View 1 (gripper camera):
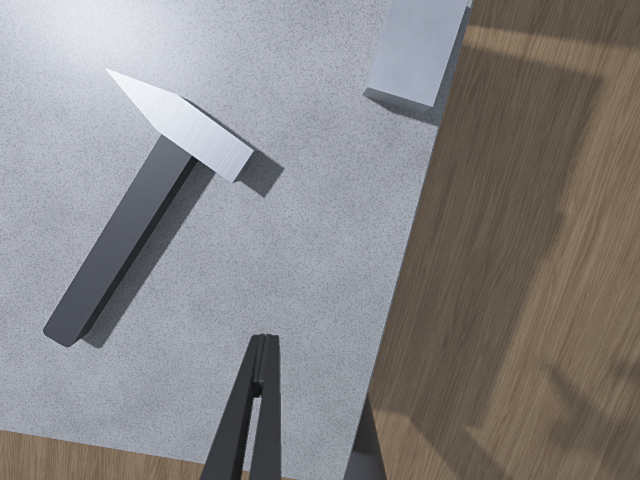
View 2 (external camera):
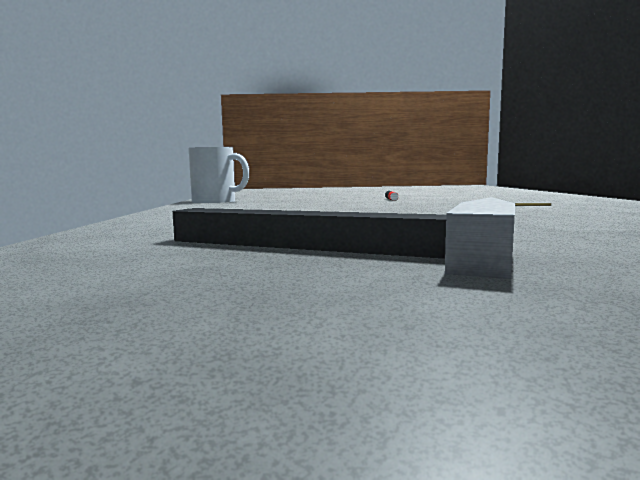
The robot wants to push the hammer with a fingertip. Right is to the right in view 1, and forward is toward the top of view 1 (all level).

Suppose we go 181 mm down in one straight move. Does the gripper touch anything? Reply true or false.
false
